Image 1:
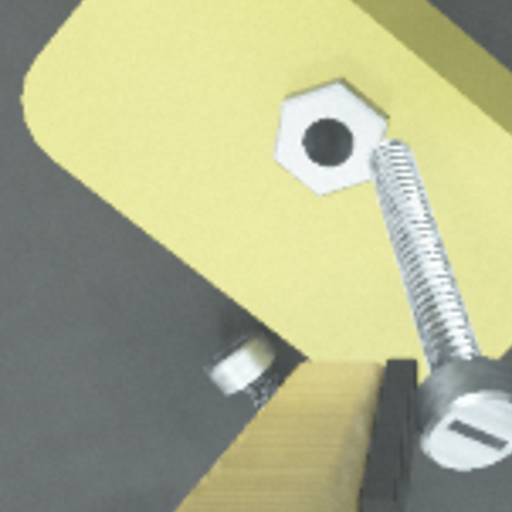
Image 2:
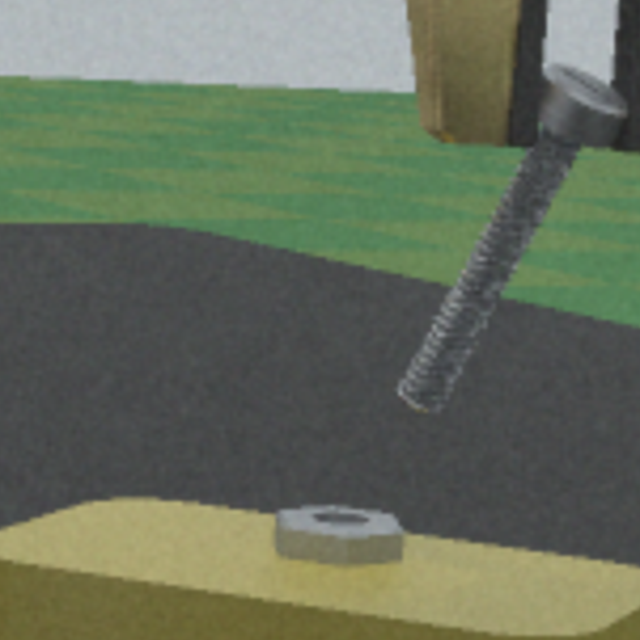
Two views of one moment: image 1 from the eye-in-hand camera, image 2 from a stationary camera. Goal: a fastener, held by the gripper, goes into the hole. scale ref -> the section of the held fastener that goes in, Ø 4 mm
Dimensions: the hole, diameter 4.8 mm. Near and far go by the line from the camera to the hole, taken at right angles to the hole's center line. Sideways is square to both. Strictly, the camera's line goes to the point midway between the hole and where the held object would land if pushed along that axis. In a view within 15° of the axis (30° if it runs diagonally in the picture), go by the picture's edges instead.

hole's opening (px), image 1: (328, 142)
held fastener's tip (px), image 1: (389, 156)
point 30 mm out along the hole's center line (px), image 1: (272, 275)
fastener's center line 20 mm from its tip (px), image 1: (443, 326)
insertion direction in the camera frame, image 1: [0.00, -0.28, 0.96]
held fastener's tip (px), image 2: (417, 401)
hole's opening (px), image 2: (340, 518)
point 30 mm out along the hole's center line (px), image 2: (372, 146)
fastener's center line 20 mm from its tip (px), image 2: (529, 194)
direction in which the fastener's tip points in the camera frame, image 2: [-0.47, 0.86, 0.21]
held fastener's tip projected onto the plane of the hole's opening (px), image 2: (407, 513)
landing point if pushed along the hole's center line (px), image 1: (398, 123)

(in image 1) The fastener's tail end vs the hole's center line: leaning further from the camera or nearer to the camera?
further

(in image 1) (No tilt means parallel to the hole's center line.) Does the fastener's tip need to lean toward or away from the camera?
It needs to lean away from the camera.

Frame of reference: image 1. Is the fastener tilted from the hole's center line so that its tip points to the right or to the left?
left

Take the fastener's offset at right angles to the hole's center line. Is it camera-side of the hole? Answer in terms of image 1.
Yes.
